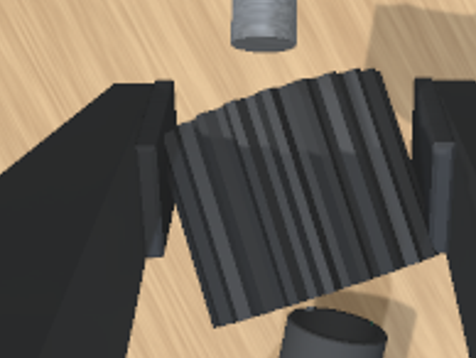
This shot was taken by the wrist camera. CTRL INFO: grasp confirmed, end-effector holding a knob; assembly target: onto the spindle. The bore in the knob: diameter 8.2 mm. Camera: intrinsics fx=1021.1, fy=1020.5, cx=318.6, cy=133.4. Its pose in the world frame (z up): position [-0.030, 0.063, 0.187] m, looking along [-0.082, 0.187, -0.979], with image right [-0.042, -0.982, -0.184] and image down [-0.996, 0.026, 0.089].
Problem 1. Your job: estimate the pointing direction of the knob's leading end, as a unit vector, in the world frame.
[0.94, 0.30, -0.14]
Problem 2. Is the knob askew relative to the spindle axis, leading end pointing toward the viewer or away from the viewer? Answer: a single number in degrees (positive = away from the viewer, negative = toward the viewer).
-1
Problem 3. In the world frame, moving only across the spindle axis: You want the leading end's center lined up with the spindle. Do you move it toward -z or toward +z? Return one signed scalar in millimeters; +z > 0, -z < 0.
3.5
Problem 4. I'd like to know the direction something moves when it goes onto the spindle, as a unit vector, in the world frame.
[0.97, 0.00, -0.25]
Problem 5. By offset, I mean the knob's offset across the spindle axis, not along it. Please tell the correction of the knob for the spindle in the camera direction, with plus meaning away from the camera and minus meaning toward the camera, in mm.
-3.5 mm
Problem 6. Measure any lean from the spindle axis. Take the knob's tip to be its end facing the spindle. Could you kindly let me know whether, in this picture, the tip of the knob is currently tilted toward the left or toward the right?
The tip is tilted toward the left.
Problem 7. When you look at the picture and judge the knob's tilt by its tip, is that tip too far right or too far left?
The tip is too far left.
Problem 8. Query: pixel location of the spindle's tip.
(263, 44)
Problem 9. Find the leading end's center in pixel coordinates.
(269, 109)
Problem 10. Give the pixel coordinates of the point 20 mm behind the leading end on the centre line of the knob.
(320, 265)
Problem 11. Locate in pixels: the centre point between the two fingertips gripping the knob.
(295, 128)
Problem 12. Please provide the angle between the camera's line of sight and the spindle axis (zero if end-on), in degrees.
76 degrees
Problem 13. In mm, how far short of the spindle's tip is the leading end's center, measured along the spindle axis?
7.2 mm
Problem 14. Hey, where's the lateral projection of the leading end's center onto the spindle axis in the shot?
(262, 103)
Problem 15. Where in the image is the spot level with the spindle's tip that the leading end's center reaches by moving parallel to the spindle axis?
(270, 51)
